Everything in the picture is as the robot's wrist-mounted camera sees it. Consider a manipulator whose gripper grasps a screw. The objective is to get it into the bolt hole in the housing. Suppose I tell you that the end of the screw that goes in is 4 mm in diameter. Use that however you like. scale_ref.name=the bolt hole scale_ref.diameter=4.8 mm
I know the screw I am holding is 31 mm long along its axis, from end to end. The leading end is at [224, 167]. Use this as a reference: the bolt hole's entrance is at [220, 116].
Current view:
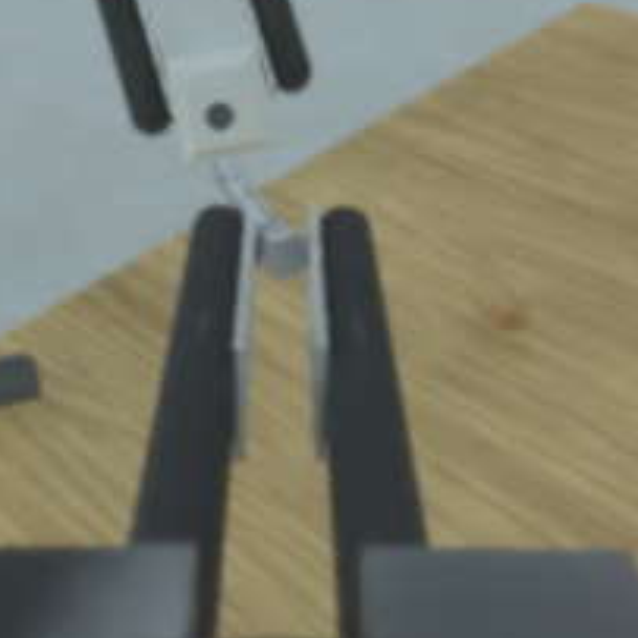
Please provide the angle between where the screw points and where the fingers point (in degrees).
17°
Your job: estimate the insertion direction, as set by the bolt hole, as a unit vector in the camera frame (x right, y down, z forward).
[-0.08, -0.27, 0.96]
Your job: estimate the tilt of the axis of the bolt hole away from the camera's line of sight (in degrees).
16°
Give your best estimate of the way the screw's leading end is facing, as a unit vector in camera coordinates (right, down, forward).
[-0.28, -0.31, 0.91]
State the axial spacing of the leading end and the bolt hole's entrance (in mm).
21.5 mm
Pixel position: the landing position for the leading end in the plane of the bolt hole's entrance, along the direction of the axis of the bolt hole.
[220, 124]
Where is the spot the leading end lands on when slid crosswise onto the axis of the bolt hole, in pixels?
[224, 158]
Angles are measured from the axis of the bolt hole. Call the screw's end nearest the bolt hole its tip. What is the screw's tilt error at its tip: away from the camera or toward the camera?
The tip is off by 4° toward the camera.
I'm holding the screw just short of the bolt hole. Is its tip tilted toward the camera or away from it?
Toward the camera.
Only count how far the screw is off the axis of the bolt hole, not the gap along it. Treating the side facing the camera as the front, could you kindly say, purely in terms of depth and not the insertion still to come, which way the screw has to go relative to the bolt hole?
Toward the front
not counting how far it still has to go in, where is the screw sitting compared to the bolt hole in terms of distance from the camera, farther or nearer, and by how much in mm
farther, 1.3 mm
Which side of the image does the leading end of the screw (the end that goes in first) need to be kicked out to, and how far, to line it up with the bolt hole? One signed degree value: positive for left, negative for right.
-11°
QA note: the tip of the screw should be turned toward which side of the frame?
Right
